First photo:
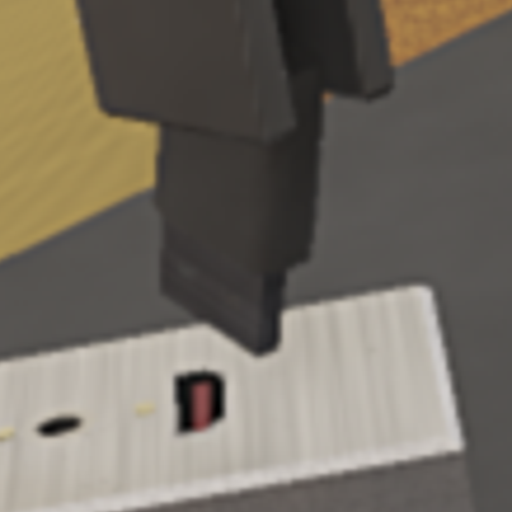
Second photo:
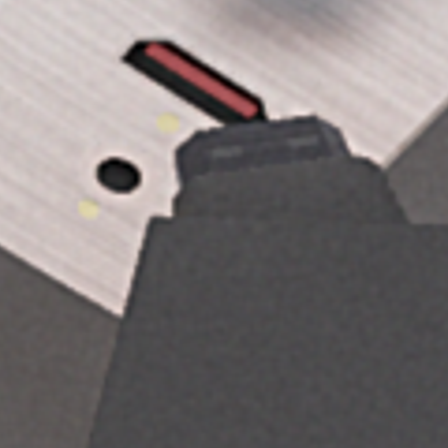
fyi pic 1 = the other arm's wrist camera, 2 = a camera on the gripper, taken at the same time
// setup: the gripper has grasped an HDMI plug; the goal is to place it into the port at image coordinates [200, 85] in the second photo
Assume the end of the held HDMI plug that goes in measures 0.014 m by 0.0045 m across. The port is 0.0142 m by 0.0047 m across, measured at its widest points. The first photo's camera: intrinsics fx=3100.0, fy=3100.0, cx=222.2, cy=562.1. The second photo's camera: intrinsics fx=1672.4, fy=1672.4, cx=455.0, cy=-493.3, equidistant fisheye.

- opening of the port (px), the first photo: [200, 400]
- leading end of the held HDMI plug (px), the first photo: [225, 319]
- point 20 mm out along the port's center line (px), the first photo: [157, 201]
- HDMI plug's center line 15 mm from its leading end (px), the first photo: [236, 173]
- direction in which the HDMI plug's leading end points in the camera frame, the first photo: [-0.06, 0.81, 0.58]
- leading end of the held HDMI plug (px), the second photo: [256, 143]
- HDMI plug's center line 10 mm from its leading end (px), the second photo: [281, 208]
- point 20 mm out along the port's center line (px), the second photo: [171, 231]
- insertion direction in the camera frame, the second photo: [-0.02, -0.27, 0.96]
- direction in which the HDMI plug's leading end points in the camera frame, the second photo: [-0.29, -0.17, 0.94]
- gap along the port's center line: 9.1 mm
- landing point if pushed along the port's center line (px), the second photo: [265, 80]
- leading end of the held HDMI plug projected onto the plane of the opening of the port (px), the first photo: [244, 410]
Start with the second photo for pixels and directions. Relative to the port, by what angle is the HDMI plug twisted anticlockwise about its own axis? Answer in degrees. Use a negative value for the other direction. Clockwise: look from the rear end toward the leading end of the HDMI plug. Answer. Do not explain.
38.2
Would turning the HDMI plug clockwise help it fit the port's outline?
Yes.
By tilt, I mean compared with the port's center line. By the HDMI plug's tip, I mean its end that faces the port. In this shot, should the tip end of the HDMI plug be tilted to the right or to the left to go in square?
It should be tilted to the right.
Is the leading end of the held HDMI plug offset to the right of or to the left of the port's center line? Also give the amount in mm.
right, 5.5 mm
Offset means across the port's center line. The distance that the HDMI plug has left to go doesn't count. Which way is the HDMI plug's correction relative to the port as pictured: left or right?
Left
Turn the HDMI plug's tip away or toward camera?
toward
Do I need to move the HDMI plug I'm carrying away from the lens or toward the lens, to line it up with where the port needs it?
I need to move it away from the lens.
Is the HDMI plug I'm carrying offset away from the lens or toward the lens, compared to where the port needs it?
It's offset toward the lens.
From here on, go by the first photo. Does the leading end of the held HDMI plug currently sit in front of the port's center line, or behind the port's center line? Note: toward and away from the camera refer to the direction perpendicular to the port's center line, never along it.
in front
